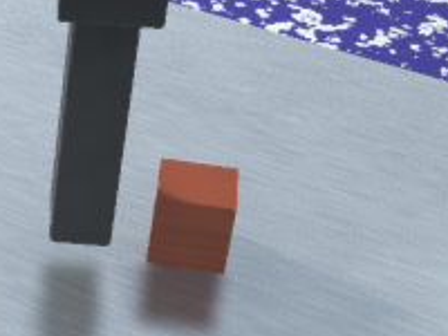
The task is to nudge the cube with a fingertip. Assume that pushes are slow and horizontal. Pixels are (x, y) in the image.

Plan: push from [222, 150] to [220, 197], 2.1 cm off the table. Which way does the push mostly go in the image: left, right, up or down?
down

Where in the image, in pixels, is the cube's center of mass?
[192, 215]

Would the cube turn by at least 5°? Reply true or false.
true
